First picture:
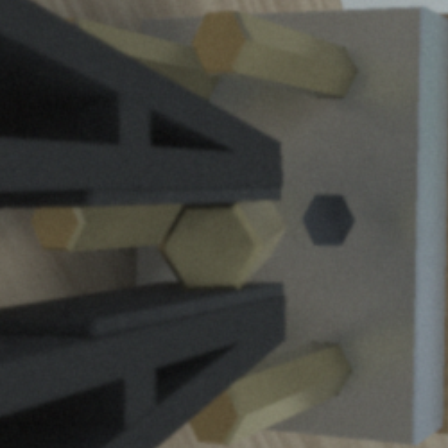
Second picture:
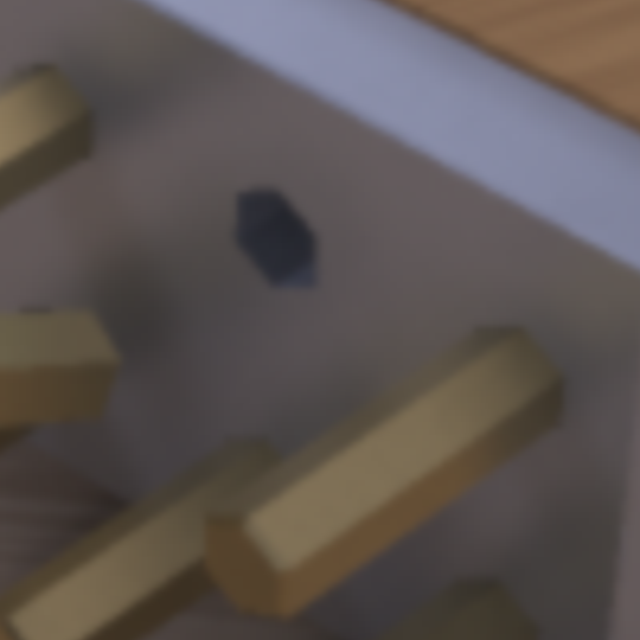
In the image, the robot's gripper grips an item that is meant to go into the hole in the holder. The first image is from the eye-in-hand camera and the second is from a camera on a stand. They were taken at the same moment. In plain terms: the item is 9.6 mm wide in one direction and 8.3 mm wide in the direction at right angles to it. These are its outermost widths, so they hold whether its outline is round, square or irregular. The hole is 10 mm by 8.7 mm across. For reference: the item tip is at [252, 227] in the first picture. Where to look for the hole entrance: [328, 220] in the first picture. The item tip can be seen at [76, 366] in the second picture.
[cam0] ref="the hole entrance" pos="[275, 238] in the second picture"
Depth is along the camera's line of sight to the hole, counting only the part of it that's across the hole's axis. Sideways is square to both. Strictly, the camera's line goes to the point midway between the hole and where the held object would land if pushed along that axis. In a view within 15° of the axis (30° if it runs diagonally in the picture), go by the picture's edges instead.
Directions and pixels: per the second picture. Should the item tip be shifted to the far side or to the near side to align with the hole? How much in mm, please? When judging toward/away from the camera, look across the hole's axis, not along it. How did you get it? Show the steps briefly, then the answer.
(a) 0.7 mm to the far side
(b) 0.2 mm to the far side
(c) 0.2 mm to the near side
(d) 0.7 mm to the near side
The second picture: tip at [76, 366], hole at [275, 238]
The first picture: tip at [252, 227], hole at [328, 220]
Let g be the gap along the axis, d the offset away from the second picture's camera, and s the offset downward in the second picture
s ≈ -0.1 mm
In the second picture it looks 18.2 mm out along the axis: 0.8 g + 0.6 d = 18.2
In the first picture it looks 0.4 mm across the axis (down is positive): -0.7 d + 0.71 s = 0.4
Solving: g = 23.3 mm, d = -0.7 mm
Final answer: a
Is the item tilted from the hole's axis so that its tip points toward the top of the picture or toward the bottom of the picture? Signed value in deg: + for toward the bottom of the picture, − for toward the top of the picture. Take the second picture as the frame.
18
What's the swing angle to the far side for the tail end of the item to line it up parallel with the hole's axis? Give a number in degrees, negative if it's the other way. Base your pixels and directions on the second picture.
22
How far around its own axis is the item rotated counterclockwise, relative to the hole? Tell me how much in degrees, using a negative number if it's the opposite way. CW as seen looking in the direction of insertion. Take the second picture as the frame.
2
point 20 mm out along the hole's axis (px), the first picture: [261, 224]
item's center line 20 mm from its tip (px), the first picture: [236, 234]
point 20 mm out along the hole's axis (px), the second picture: [102, 350]
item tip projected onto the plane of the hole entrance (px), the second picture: [279, 235]
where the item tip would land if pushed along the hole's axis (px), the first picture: [331, 222]
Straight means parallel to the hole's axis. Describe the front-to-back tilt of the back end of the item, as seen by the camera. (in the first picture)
Leaning toward the camera
